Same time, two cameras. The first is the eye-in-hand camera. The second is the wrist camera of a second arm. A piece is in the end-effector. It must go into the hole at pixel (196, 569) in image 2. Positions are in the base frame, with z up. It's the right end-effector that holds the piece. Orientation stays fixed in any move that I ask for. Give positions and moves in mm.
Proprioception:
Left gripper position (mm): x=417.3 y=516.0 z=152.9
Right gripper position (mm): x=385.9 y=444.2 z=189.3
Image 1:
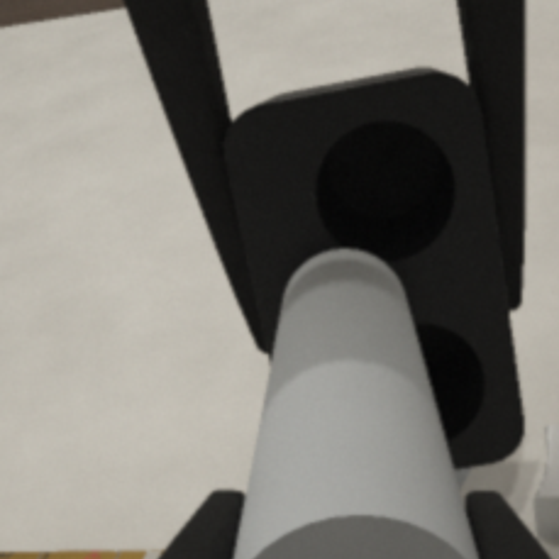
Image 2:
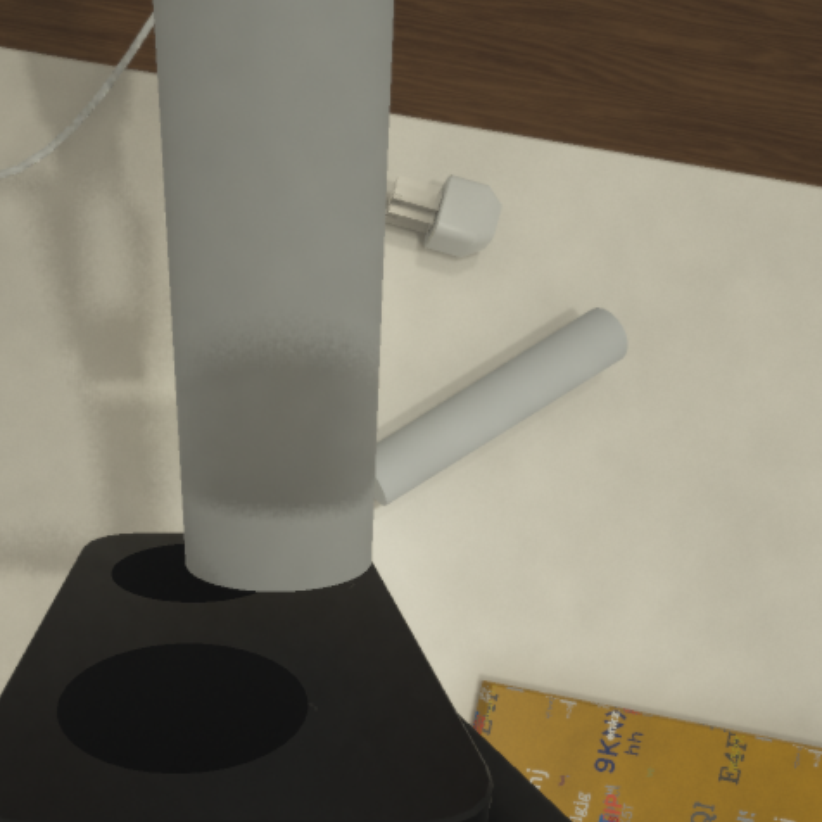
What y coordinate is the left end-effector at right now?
516.0 mm

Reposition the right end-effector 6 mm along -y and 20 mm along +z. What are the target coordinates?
x=385.9 y=438.2 z=209.3
